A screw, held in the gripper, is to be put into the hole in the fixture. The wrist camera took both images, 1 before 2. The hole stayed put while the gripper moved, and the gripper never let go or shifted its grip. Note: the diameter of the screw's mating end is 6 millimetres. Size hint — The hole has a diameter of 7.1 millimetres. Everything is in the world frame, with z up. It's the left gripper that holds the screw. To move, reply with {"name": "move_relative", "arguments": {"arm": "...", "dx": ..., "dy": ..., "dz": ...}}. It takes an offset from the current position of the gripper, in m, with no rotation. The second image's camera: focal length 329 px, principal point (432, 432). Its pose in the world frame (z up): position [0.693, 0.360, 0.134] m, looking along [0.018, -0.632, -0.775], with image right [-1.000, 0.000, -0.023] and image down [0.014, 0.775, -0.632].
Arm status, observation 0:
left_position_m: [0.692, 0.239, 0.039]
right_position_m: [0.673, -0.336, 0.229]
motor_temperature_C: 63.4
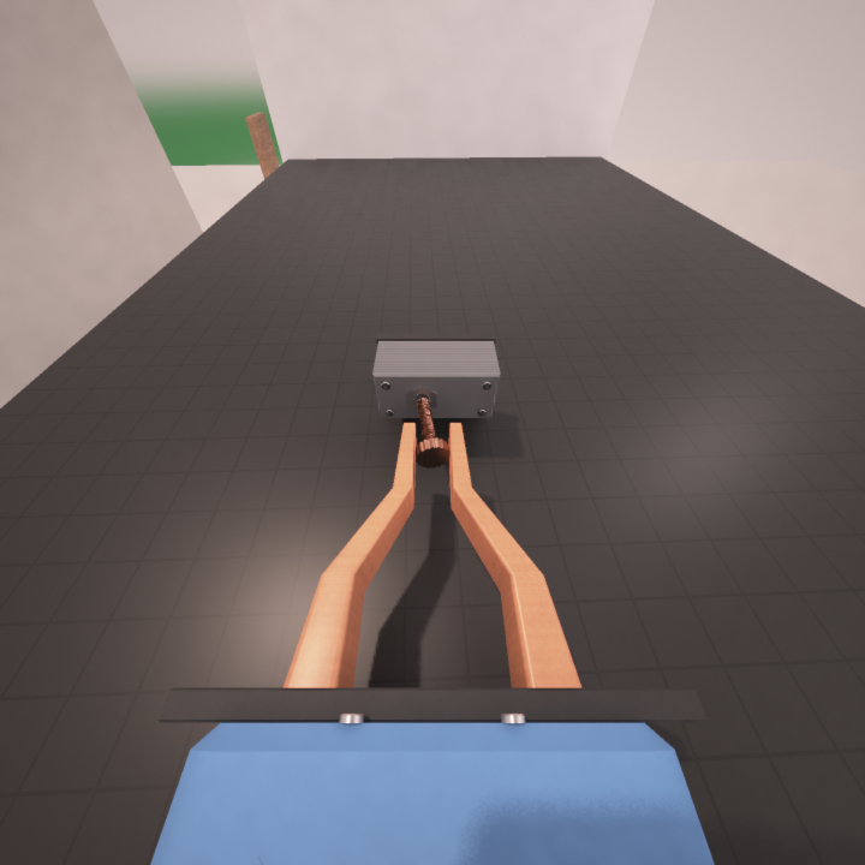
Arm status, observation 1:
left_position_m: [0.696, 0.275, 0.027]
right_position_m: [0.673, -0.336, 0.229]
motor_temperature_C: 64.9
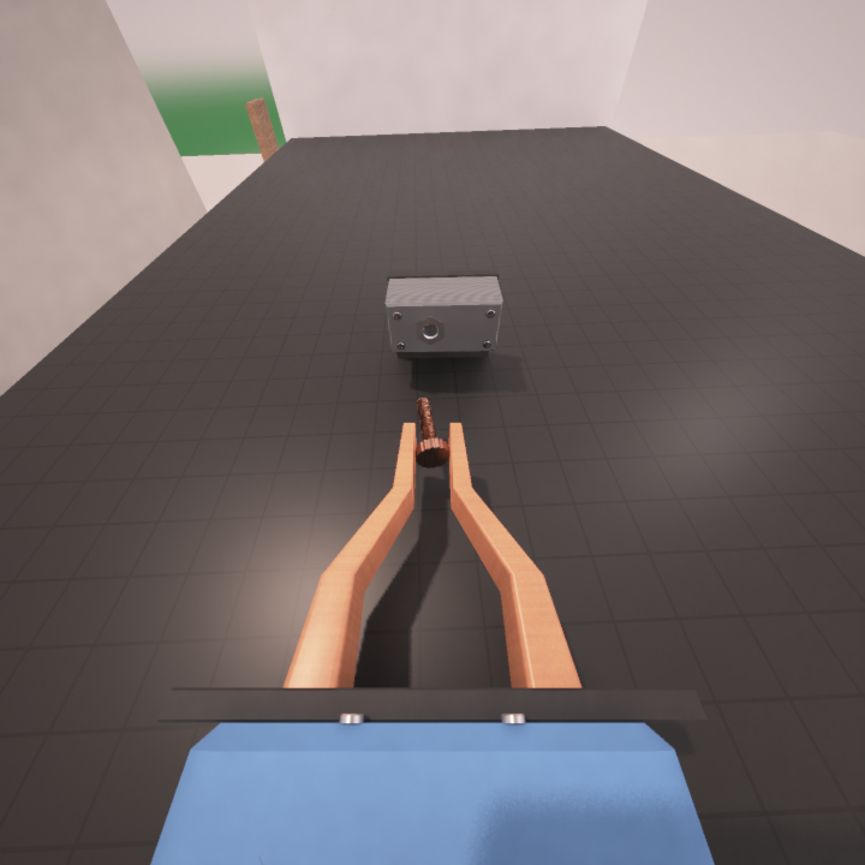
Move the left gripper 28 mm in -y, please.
{"name": "move_relative", "arguments": {"arm": "left", "dx": 0.000, "dy": -0.028, "dz": 0.000}}
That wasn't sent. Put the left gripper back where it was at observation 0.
{"name": "move_relative", "arguments": {"arm": "left", "dx": -0.004, "dy": -0.036, "dz": 0.012}}
